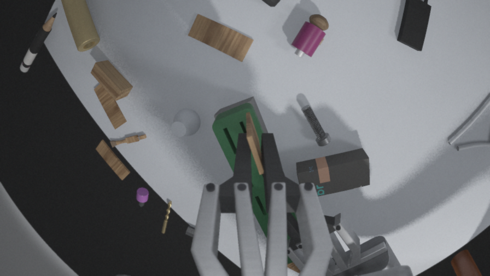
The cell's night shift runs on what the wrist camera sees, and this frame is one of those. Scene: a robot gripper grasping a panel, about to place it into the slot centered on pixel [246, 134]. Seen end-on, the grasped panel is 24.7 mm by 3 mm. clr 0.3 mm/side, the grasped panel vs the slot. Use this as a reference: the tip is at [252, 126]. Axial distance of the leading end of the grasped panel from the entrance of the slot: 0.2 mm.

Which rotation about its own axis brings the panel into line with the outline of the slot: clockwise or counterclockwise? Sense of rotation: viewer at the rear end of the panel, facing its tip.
counterclockwise

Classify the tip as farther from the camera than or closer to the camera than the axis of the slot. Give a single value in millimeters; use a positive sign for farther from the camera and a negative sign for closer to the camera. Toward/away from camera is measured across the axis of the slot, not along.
-7.4

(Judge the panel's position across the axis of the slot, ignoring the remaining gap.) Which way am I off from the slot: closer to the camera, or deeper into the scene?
Closer to the camera.

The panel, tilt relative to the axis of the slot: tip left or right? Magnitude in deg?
0.2 degrees right

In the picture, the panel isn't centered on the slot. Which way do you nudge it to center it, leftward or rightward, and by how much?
Leftward, 5.3 mm

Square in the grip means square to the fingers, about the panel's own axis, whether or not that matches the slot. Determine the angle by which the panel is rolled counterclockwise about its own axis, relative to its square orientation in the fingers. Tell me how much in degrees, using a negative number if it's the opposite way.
18.5
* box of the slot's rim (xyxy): [239, 120, 254, 148]
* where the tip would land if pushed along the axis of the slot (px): [252, 126]
